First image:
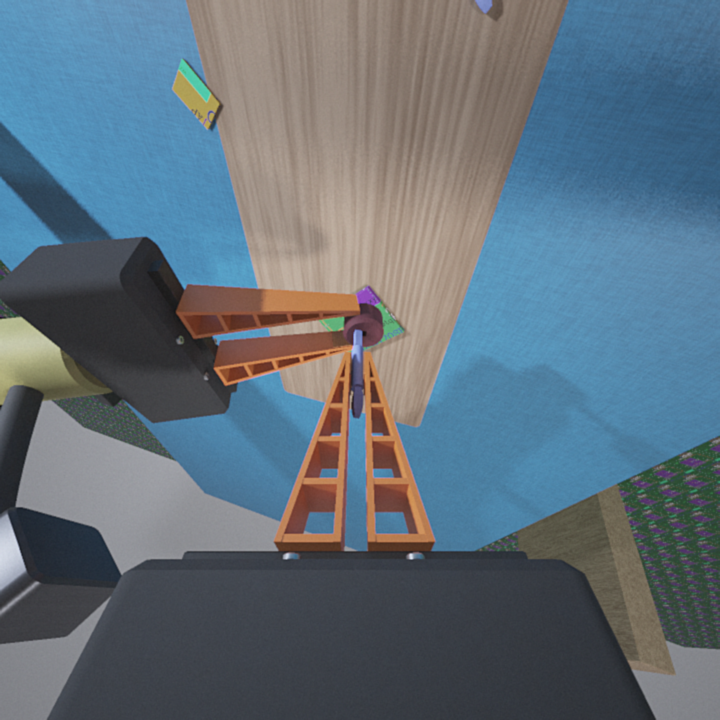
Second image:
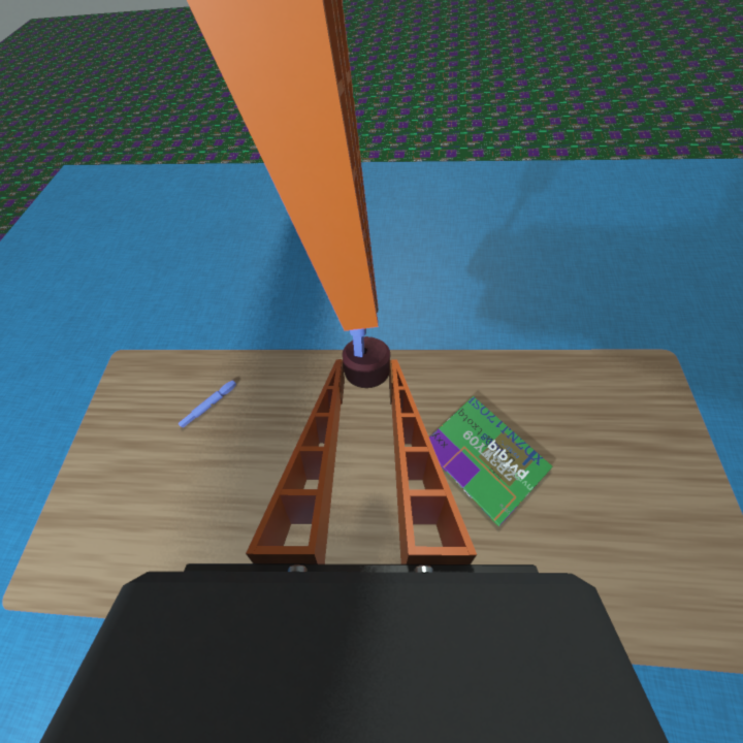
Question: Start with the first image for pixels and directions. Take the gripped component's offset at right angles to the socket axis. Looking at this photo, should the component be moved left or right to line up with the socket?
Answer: It should be moved right.
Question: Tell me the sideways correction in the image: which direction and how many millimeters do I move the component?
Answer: Right, 3.2 mm
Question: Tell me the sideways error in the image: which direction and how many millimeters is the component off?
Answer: Left, 3.2 mm
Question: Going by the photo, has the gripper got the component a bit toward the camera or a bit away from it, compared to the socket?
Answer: A bit toward the camera, 1.5 mm.
